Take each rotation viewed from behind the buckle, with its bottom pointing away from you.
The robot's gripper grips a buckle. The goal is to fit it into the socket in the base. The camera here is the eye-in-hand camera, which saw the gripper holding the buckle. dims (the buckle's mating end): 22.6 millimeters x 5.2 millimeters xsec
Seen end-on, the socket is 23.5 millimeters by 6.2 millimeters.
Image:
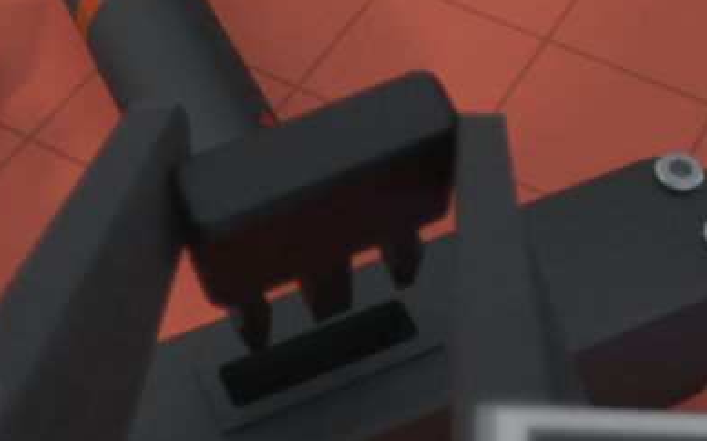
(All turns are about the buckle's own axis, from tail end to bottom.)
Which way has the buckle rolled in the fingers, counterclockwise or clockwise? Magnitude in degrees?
27.5° counterclockwise

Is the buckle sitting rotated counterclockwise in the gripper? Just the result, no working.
yes
